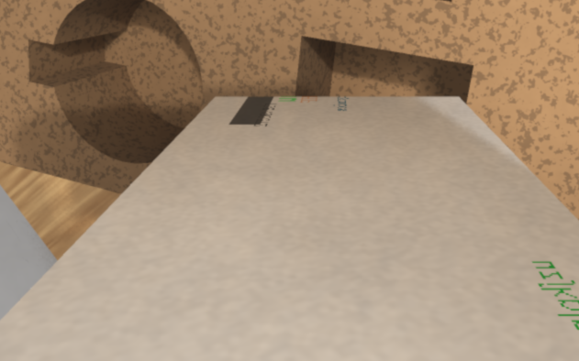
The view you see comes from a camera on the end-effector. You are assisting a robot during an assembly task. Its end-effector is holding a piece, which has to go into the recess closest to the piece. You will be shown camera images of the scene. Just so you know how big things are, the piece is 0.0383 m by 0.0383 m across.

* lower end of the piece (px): (336, 209)
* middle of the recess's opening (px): (372, 132)
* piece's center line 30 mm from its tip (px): (336, 317)
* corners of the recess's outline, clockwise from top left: (301, 35), (473, 65), (442, 228), (285, 190)
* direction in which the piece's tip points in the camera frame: [0.01, -0.21, 0.98]
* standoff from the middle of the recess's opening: 46 mm
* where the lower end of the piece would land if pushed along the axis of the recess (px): (389, 130)
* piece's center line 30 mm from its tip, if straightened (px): (265, 317)
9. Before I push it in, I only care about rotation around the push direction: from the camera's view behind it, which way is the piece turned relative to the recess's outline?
Counterclockwise
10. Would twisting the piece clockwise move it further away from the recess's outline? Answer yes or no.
No
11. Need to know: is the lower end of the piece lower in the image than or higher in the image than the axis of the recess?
higher
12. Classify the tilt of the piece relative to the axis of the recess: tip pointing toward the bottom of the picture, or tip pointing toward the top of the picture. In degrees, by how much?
down, 2°
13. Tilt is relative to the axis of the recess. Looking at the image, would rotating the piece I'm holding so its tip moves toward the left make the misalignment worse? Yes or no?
Yes
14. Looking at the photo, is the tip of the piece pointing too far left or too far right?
It's pointing too far left.
